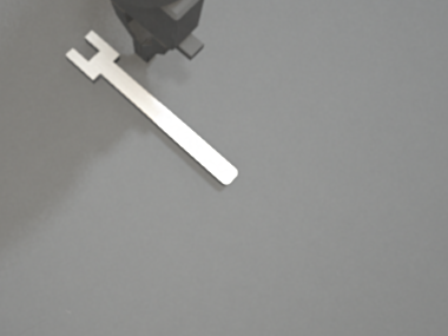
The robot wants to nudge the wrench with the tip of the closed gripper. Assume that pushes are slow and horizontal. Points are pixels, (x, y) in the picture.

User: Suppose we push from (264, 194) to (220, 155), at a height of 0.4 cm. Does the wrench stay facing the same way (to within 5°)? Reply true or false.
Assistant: true
